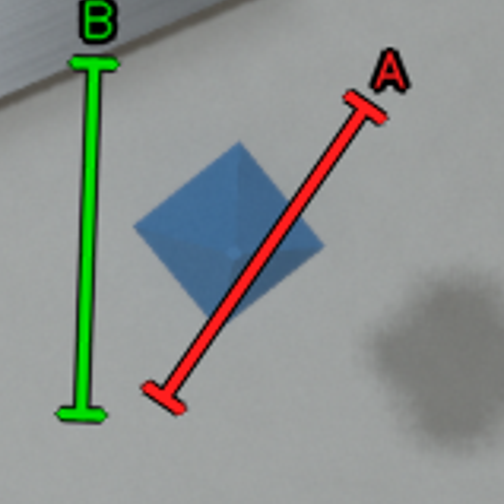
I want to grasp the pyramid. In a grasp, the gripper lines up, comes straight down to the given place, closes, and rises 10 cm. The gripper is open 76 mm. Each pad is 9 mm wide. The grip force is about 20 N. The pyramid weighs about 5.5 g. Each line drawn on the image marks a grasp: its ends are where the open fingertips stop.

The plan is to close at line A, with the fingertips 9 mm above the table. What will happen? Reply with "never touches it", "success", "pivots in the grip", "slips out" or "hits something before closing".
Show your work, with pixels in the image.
Open fingertips: (163, 398) and (365, 107)
Way in: clear.
The fingers overlap it by 9 mm from their tips.
They meet a corner or a slope.
That's too steep for friction to hold.
Answer: slips out
